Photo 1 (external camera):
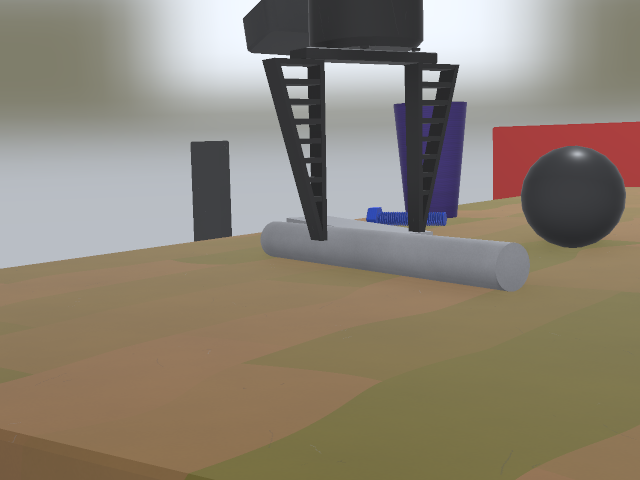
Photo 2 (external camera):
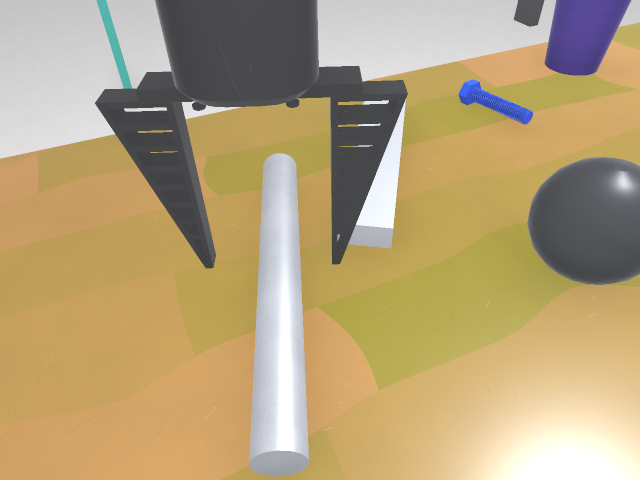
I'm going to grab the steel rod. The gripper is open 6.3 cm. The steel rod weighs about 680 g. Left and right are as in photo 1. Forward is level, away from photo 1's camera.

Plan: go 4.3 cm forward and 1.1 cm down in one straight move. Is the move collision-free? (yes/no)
no
